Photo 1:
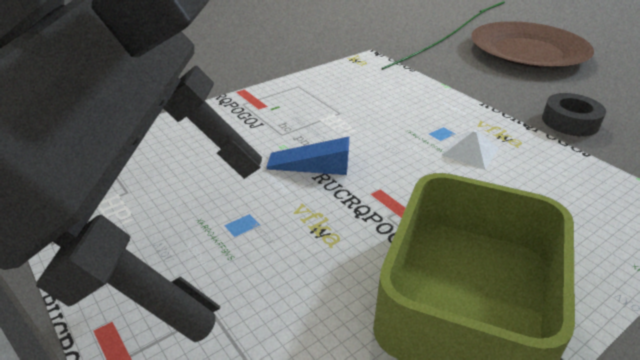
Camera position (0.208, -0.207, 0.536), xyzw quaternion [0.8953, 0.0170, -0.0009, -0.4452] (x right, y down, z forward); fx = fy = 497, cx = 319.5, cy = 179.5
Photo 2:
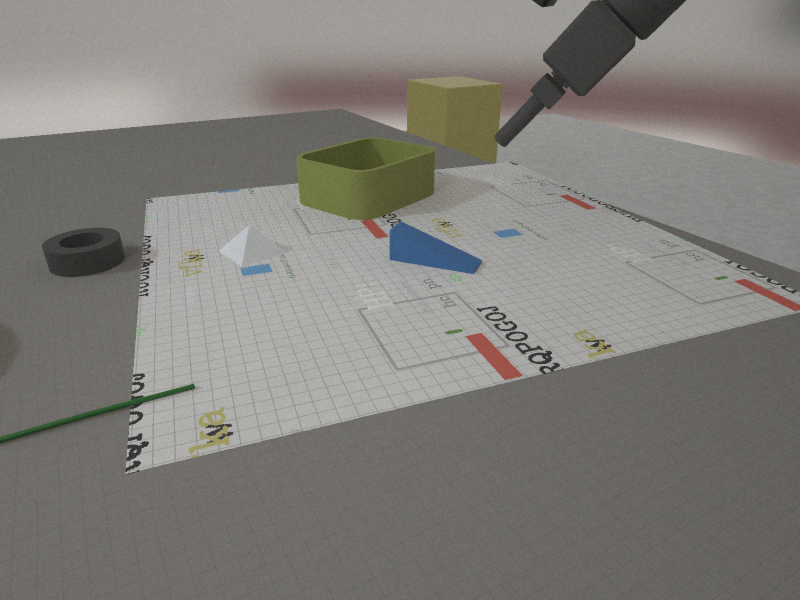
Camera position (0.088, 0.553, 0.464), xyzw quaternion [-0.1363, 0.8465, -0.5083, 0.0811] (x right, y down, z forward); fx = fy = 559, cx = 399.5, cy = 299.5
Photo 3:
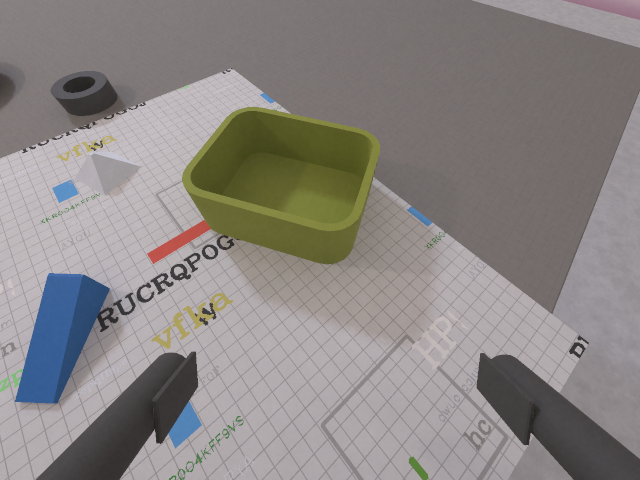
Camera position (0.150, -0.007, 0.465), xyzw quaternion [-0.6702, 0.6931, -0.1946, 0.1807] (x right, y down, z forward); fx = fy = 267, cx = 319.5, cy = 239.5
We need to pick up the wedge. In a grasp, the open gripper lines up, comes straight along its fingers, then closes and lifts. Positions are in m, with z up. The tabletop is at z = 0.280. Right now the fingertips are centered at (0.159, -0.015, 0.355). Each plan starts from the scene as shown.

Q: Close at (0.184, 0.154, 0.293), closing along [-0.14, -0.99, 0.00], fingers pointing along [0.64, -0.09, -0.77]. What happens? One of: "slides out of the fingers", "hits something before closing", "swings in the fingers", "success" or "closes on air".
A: success

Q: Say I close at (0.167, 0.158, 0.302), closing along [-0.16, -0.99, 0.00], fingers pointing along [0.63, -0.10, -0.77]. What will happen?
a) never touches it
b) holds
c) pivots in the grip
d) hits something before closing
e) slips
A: a

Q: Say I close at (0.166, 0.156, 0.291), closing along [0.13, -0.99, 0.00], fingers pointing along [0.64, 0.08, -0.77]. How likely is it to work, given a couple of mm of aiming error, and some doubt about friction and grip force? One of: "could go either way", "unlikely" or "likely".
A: unlikely

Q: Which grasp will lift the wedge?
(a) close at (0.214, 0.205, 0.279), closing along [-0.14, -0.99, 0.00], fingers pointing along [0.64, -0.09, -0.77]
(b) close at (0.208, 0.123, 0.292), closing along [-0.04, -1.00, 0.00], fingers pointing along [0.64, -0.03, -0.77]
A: (b)

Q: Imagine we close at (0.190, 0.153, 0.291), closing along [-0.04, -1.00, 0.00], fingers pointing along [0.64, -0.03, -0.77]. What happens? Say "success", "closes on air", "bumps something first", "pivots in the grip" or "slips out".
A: success

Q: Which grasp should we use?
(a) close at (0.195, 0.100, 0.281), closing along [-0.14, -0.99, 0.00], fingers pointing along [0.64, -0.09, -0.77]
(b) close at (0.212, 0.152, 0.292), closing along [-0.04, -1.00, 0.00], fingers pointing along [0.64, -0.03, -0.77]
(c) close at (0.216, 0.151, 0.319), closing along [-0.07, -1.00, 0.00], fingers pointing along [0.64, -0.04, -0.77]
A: (b)

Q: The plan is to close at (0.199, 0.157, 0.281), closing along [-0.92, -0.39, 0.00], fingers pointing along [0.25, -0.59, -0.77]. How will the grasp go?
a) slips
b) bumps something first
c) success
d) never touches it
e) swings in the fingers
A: b

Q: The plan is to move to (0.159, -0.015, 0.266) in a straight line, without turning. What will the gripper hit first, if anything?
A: The table
